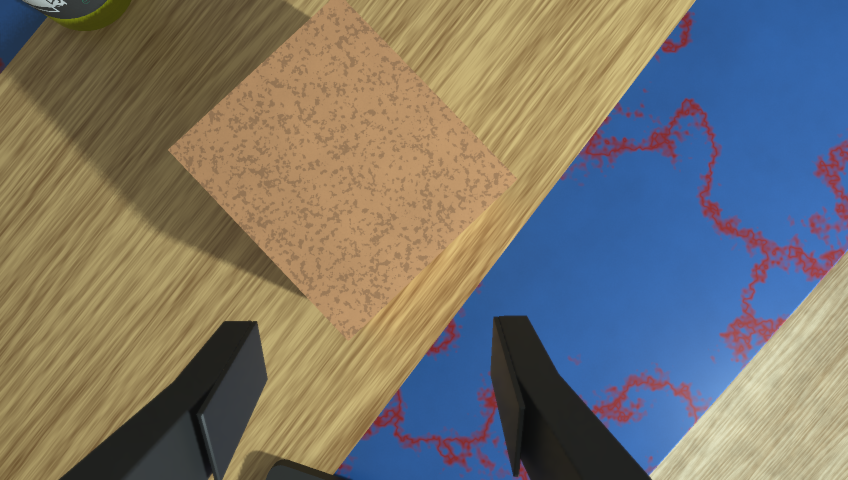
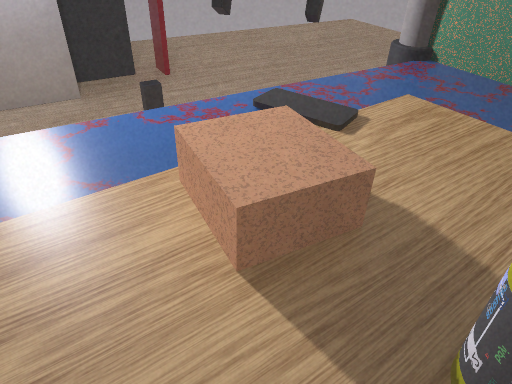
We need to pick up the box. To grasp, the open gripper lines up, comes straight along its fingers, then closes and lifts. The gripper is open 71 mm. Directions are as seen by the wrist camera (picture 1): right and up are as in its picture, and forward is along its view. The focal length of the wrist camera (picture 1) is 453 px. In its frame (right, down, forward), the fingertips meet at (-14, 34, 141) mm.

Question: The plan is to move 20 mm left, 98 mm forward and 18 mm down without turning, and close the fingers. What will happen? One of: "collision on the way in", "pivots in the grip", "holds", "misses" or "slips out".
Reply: slips out

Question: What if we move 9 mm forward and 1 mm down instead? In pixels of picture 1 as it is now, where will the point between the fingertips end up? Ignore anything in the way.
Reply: (379, 345)
